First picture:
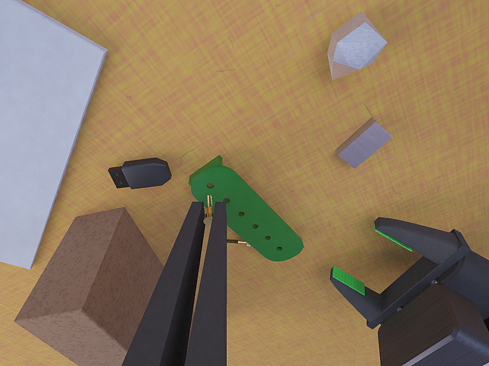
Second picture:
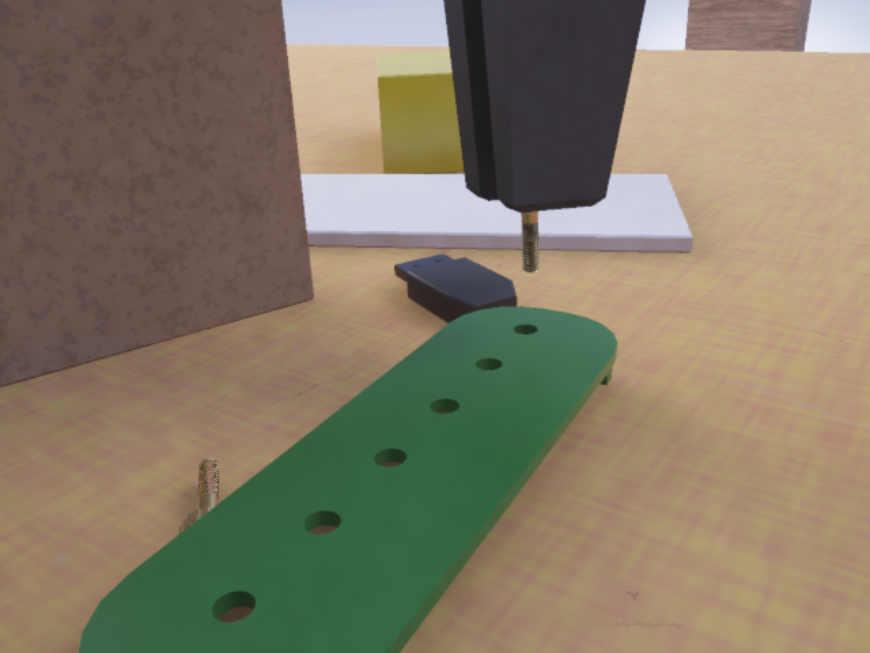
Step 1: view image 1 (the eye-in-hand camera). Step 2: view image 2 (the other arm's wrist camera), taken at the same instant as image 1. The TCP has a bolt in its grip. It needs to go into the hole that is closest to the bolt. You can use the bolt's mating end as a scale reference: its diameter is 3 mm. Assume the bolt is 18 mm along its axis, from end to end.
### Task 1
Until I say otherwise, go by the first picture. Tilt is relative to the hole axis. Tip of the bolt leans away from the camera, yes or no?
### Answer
No

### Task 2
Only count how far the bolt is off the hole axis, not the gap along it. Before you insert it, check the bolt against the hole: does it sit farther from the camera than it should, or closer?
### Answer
Closer

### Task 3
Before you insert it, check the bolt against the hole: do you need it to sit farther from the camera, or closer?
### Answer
Farther

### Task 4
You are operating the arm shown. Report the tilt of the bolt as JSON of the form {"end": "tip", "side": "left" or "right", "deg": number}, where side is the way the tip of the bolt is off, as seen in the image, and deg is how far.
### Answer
{"end": "tip", "side": "left", "deg": 4}
